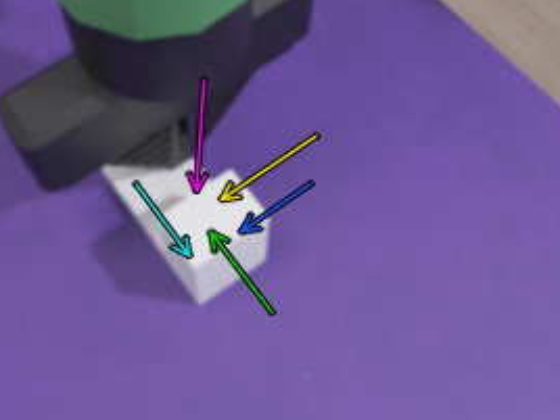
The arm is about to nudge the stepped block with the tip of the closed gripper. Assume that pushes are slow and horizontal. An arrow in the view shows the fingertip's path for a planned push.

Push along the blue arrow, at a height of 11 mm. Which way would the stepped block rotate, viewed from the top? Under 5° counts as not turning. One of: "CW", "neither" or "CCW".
CW
